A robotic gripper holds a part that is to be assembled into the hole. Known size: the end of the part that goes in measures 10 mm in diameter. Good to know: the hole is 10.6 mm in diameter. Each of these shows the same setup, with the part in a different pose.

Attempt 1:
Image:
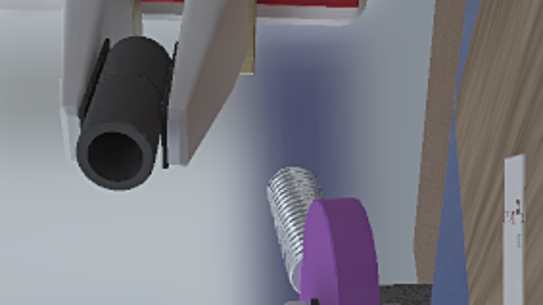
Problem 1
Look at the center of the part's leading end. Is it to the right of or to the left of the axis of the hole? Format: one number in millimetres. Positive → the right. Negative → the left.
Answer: 34
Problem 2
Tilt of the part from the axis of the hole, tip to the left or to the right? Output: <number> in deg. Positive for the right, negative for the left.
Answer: -8
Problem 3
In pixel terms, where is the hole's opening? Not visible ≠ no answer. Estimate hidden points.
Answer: (115, 157)
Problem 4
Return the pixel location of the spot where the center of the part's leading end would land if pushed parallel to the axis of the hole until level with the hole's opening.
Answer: (292, 178)

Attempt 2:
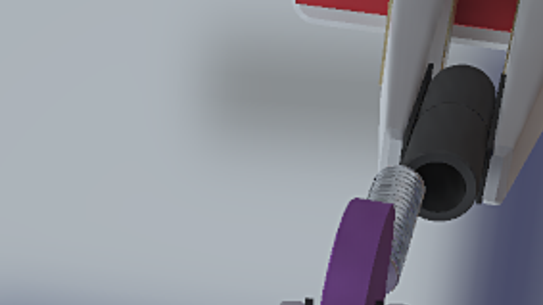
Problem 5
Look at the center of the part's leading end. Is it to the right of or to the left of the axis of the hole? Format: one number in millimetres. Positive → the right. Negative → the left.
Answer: -7
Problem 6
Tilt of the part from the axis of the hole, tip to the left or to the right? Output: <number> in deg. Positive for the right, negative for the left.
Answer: 0
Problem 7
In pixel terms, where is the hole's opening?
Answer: (437, 187)
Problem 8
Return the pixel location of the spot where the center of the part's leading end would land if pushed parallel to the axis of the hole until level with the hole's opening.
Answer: (400, 181)
